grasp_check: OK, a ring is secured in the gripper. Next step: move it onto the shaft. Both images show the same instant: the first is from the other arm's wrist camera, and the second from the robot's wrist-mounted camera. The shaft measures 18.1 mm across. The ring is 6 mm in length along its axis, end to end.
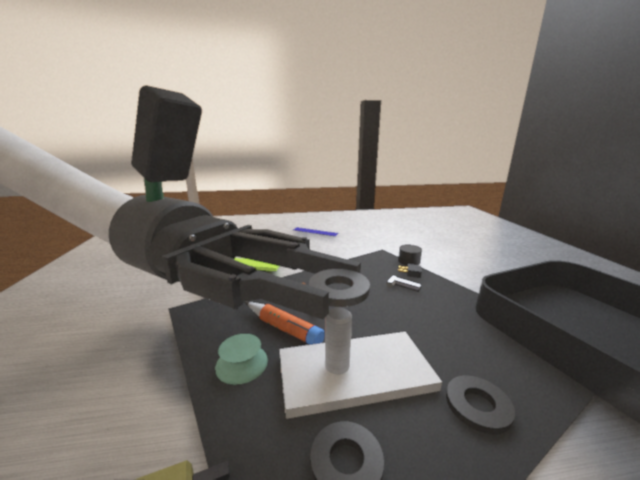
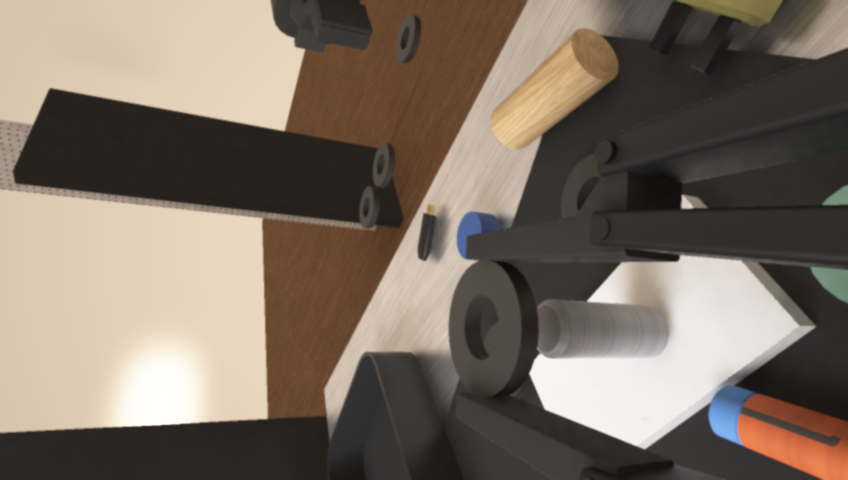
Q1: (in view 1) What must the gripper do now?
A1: It's lined up and straight, so guide it straight on.
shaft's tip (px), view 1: (338, 313)
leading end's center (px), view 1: (338, 290)
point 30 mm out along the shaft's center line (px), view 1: (339, 273)
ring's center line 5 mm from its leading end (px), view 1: (339, 283)
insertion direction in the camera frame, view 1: [0.00, 0.94, 0.35]
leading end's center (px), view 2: (497, 327)
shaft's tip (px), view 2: (544, 328)
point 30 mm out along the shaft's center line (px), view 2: (459, 326)
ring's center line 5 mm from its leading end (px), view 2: (482, 326)
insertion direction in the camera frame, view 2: [0.90, 0.10, 0.43]
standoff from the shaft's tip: 17 mm
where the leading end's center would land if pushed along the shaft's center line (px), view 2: (545, 328)
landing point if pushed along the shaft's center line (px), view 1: (338, 313)
